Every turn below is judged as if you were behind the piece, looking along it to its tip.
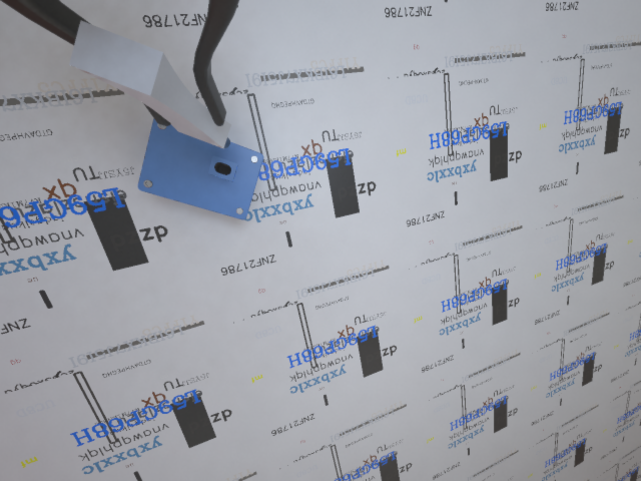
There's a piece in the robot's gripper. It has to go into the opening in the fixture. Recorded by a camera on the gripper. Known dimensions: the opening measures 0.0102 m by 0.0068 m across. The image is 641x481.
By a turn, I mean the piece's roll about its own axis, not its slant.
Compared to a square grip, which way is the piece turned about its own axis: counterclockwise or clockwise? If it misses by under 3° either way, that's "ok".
clockwise
